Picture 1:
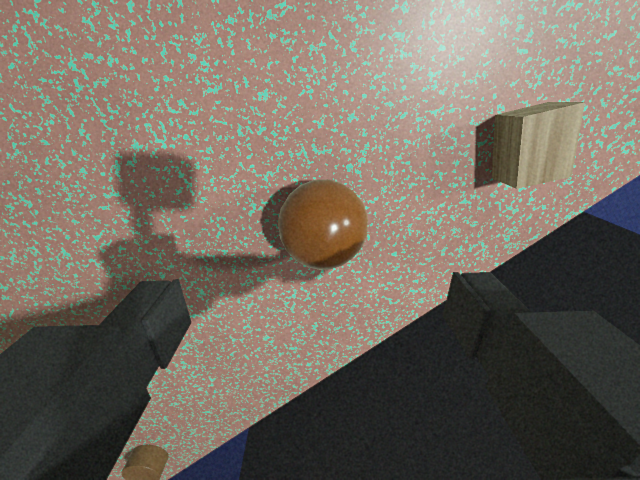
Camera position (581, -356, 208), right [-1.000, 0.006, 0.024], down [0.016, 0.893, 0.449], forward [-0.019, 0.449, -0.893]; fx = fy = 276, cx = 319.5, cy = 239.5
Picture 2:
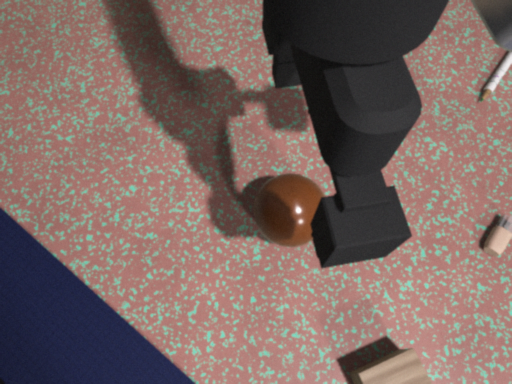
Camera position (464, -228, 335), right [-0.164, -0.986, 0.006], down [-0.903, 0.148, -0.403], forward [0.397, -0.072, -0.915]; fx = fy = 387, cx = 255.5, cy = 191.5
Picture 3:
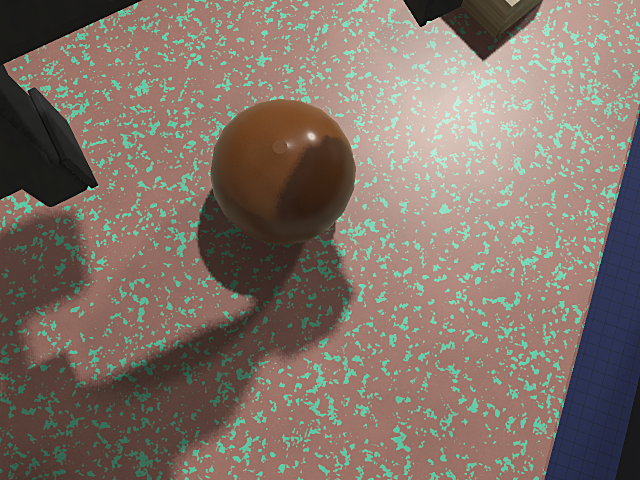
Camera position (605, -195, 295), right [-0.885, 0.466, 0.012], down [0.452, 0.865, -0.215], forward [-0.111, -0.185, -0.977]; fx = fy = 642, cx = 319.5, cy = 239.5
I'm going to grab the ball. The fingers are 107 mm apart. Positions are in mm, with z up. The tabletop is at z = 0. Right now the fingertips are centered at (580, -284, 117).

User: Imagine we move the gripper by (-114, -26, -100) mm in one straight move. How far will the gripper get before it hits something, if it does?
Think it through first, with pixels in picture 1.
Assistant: Path of the gripper's tip: (317, 297) to (478, 173)
Height above the table: 117 mm to 17 mm
After 88 mm, a finger hits the ball at (326, 230).
Answer: About 88 mm
